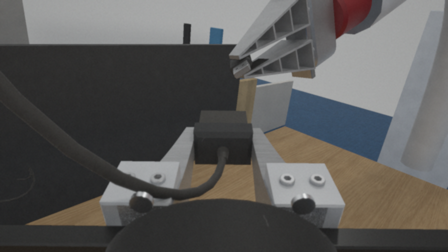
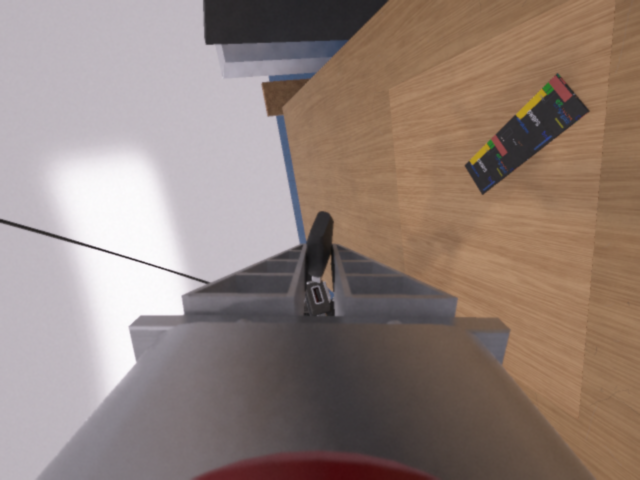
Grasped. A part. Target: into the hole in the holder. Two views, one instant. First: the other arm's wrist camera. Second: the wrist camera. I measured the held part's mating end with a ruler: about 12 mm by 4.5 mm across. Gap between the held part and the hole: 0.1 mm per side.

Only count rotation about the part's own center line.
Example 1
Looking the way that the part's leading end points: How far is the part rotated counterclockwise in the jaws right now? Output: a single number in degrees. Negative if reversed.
-19
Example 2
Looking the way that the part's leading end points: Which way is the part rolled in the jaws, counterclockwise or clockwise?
Clockwise
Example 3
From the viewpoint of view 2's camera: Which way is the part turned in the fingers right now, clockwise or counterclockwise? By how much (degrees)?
Clockwise, 19°
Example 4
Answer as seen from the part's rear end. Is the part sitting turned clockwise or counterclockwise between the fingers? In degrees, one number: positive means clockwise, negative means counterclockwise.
19
